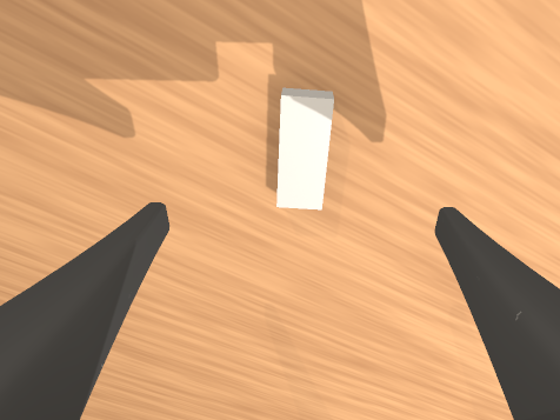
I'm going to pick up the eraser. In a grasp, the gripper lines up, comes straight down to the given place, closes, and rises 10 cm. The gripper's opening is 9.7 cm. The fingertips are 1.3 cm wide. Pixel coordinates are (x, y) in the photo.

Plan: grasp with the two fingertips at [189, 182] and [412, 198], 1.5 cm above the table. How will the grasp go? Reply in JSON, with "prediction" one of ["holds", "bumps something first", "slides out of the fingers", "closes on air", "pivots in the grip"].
{"prediction": "closes on air"}
